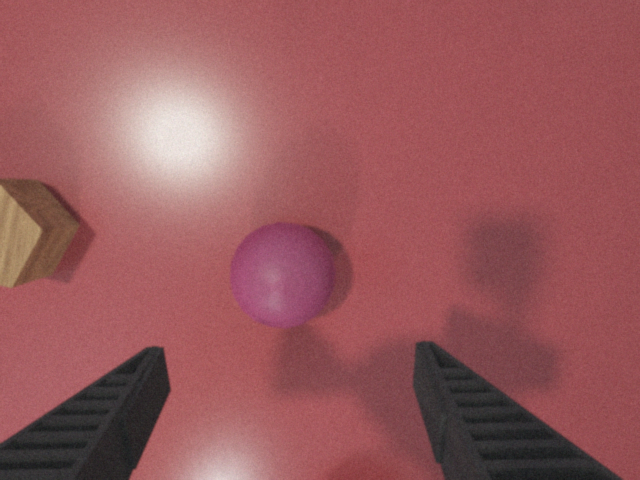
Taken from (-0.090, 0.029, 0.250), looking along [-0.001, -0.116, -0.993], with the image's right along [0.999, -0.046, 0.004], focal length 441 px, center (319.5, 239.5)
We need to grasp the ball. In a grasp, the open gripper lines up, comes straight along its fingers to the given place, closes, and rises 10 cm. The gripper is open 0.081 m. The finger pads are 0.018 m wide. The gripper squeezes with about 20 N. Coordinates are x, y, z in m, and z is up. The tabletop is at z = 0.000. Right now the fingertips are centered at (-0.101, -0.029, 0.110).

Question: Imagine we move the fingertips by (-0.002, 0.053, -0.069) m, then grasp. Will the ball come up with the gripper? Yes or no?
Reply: No
